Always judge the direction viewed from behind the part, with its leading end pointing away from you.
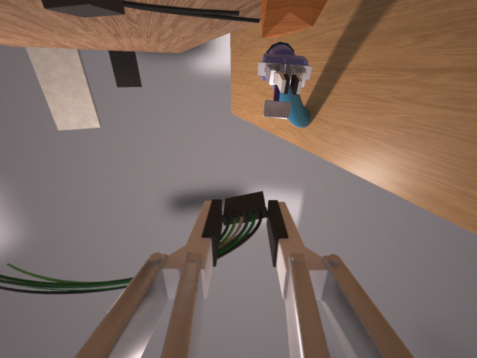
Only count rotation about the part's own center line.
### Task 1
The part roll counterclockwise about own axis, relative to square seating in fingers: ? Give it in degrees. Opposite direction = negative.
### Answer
14
